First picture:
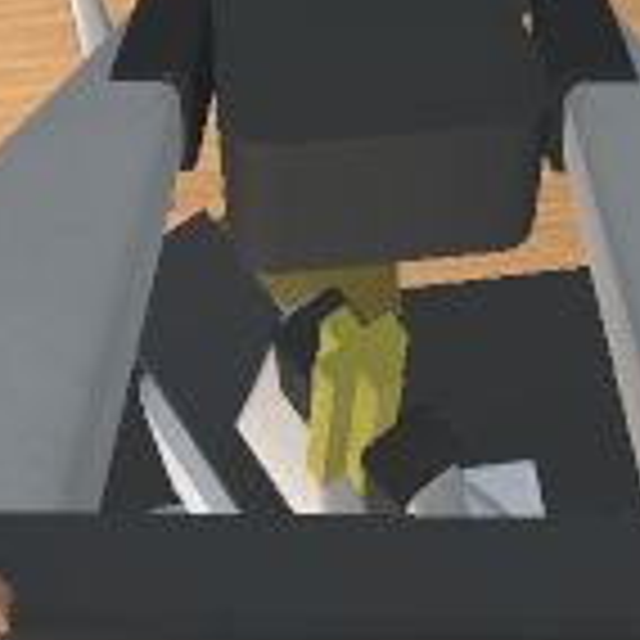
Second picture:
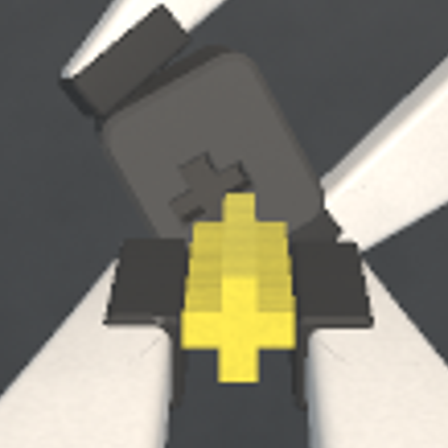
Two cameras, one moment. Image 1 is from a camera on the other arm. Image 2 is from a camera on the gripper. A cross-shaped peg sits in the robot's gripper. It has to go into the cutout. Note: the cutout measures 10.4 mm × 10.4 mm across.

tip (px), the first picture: [362, 348]
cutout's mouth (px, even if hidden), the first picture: [390, 152]
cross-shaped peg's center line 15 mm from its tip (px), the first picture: [353, 410]
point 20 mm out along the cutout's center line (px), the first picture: [381, 294]
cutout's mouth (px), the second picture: [212, 195]
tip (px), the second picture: [239, 235]
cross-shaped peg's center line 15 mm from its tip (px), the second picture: [239, 283]
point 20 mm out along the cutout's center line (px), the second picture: [237, 227]
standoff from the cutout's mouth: 29.0 mm
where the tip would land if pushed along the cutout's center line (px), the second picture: [203, 186]
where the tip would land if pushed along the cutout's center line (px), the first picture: [372, 150]
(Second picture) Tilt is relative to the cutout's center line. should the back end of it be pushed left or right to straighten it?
right
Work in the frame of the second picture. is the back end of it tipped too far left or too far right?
left
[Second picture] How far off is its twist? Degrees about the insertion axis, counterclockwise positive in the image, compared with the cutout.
-28.5
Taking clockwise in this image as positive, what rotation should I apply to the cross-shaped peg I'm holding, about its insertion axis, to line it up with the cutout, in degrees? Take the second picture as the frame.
-28.5°
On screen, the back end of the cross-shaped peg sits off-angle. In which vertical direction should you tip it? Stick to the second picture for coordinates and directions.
Up
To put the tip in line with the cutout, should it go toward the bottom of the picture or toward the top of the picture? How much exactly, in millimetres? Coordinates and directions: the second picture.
down, 1.2 mm
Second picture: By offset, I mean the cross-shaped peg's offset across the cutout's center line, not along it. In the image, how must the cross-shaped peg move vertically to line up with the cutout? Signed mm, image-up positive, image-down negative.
-1.2 mm
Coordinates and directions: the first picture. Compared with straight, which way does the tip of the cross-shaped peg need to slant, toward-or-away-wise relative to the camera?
Away from the camera
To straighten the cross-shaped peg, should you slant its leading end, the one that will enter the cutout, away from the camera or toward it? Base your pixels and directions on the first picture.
away
